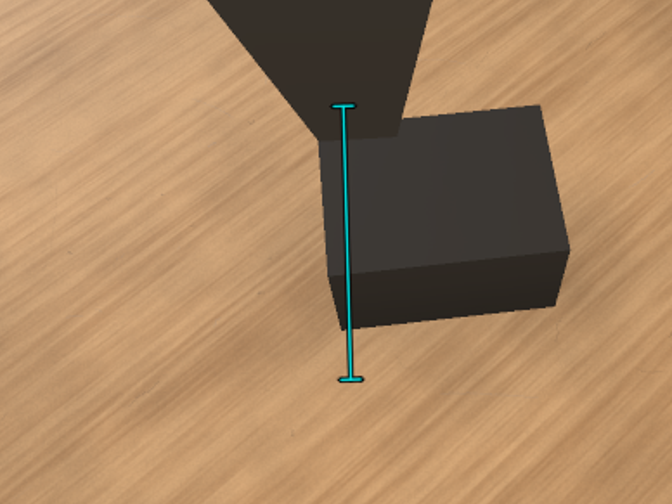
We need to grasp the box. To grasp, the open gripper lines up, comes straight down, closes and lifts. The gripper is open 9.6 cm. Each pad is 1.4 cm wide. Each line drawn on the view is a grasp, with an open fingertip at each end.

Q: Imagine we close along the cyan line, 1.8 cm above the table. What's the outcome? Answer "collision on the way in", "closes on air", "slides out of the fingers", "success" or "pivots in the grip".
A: success
